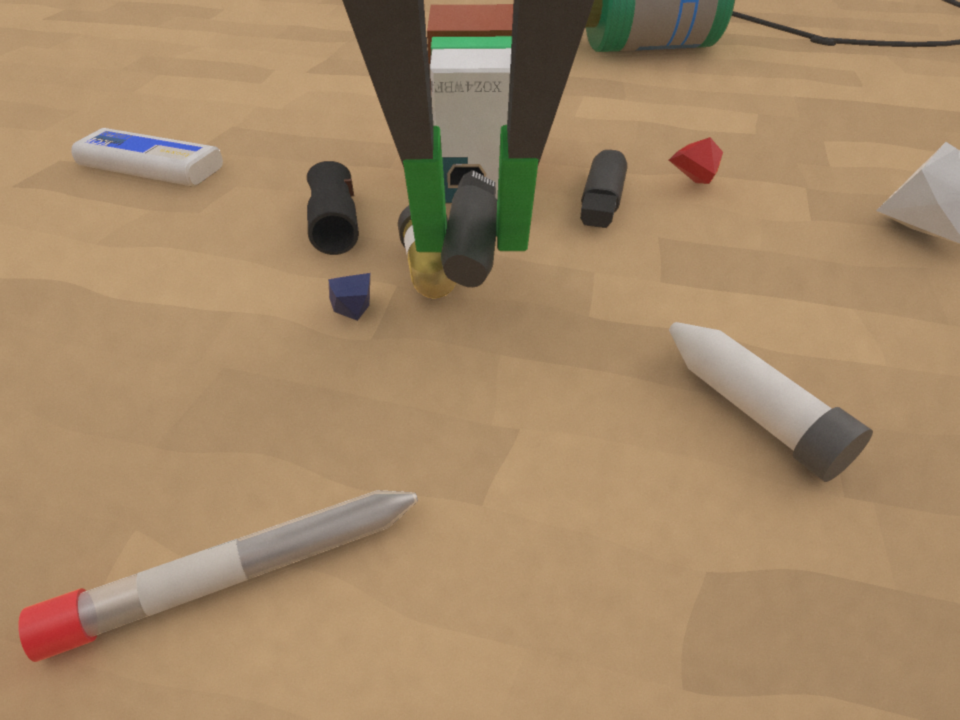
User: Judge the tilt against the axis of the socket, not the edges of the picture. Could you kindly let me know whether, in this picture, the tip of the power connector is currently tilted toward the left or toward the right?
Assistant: The tip is tilted toward the right.
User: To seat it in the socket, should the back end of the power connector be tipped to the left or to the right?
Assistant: right
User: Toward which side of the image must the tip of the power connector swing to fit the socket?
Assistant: Left
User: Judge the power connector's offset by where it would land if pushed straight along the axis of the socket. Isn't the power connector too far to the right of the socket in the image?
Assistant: Yes
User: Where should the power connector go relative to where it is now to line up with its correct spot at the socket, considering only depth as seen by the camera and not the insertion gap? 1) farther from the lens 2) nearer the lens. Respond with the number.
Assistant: 1
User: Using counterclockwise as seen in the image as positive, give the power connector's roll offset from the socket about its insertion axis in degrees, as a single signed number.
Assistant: -27
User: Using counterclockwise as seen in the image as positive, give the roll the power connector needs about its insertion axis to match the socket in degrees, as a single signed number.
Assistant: 27
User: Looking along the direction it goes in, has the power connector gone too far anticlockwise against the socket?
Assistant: No
